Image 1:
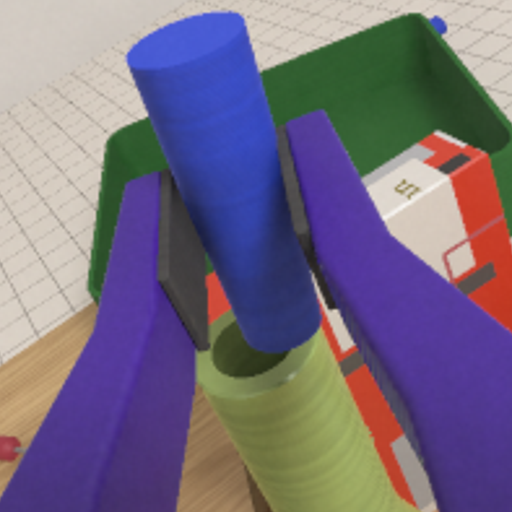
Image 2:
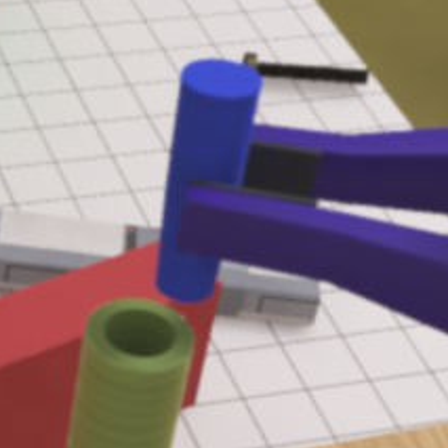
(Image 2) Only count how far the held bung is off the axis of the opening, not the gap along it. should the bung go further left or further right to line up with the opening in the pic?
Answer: further left

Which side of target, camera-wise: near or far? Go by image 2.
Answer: Far.

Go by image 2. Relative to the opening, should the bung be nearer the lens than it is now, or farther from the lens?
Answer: Nearer

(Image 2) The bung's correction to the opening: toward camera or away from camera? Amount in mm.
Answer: Toward camera, 6.5 mm.

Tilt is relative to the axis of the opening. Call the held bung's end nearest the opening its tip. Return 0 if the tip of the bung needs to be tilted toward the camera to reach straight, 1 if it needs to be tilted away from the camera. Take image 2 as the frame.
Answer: 1
